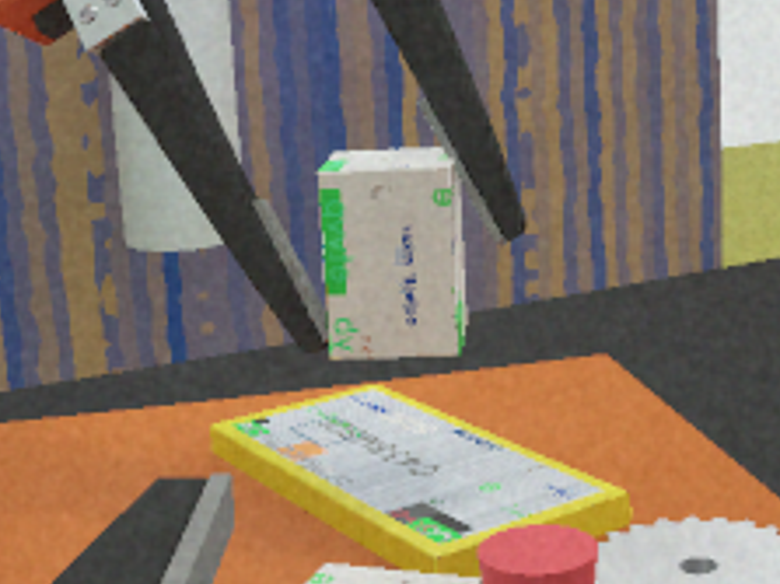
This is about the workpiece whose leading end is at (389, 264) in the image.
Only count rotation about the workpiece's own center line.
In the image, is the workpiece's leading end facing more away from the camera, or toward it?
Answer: toward
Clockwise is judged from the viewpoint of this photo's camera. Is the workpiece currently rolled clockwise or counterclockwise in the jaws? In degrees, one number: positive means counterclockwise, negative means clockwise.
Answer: -28
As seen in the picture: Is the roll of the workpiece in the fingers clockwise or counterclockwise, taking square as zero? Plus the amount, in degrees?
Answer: 28 degrees clockwise
